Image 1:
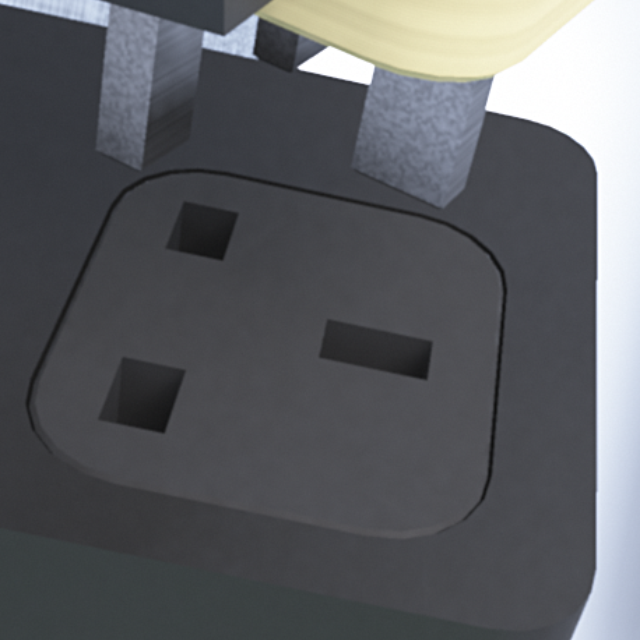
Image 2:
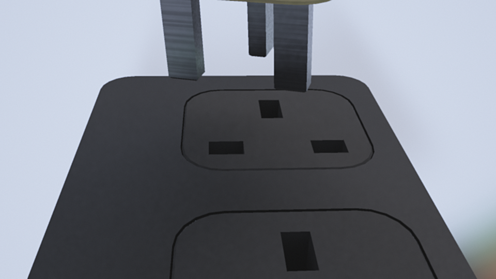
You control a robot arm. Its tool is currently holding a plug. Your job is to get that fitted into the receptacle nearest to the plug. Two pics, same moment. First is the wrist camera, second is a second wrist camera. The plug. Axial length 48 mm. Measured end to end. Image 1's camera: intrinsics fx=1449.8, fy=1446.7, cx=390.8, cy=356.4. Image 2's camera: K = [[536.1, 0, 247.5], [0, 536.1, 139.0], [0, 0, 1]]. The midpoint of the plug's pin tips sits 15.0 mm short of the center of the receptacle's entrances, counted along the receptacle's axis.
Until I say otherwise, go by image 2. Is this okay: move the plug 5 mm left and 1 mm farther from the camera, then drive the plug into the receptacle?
Not yet. That move goes the wrong way. Swing the plug's tail end 3 deg right, pivoting on its leading end. Twist it 21 deg counterclockwise, as seen from its tail end. Move the plug 5 mm right and 1 mm farther from the camera. Then slide it straight in.
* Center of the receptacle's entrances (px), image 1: (287, 330)
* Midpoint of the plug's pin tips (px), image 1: (323, 145)
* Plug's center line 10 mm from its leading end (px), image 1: (346, 31)
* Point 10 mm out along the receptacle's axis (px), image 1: (304, 234)
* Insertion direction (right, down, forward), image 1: [-0.18, 0.74, 0.65]
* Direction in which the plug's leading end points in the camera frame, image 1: [-0.20, 0.77, 0.61]
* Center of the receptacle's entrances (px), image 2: (273, 124)
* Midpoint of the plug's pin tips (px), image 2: (252, 63)
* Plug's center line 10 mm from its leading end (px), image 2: (251, 17)
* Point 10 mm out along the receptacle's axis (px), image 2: (275, 84)
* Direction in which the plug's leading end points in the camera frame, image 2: [0.03, 0.86, 0.51]
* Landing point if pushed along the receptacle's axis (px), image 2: (250, 124)
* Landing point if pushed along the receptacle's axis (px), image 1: (297, 292)
